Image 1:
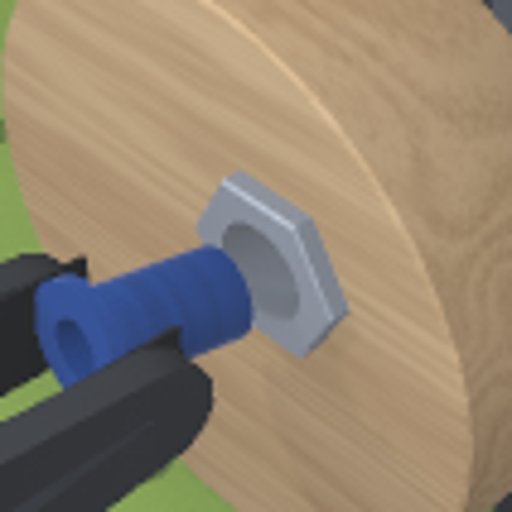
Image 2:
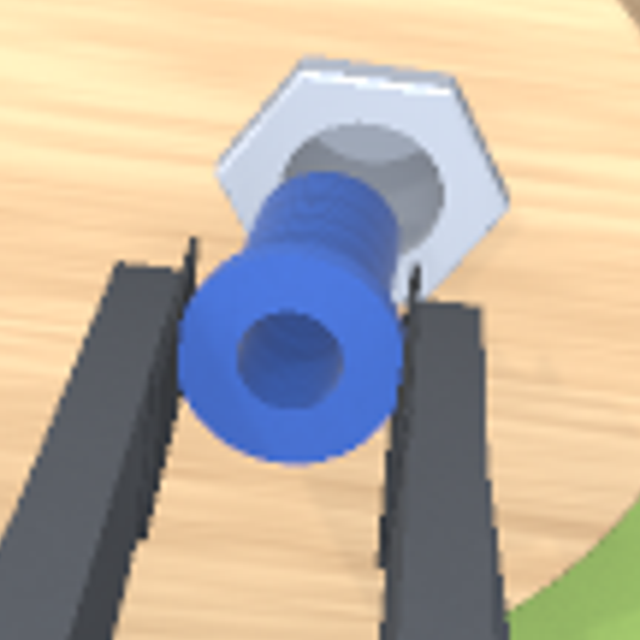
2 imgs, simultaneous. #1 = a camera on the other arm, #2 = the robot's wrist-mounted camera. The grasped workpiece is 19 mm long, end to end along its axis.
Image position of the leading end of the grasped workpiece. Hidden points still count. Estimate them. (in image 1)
[221, 292]
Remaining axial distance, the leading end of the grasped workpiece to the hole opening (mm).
4 mm
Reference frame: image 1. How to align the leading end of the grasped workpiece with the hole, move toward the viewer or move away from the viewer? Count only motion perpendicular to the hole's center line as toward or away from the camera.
toward
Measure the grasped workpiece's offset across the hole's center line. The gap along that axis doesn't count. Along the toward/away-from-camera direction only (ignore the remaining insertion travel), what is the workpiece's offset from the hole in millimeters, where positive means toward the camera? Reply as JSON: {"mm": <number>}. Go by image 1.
{"mm": -3}
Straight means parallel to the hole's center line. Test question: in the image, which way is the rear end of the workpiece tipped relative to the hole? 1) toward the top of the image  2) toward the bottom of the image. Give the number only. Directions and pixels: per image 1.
1
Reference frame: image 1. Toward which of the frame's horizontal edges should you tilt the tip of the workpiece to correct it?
Toward the top edge
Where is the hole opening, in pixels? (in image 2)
[361, 194]
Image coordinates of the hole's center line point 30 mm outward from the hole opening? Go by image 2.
[328, 445]
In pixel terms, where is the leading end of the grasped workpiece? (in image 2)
[326, 241]
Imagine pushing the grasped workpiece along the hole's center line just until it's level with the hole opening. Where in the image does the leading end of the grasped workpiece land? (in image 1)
[248, 276]
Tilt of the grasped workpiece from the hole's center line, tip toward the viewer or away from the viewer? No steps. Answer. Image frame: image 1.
away
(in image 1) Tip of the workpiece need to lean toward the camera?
Yes
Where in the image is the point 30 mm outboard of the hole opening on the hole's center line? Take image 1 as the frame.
[37, 403]
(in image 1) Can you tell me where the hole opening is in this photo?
[260, 272]
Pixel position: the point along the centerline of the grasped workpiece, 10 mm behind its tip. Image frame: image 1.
[147, 321]
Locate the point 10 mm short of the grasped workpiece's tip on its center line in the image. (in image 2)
[308, 300]
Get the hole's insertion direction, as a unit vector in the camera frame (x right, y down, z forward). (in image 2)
[0.00, -0.38, 0.93]
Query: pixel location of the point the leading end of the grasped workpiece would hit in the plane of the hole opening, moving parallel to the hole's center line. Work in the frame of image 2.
[331, 212]
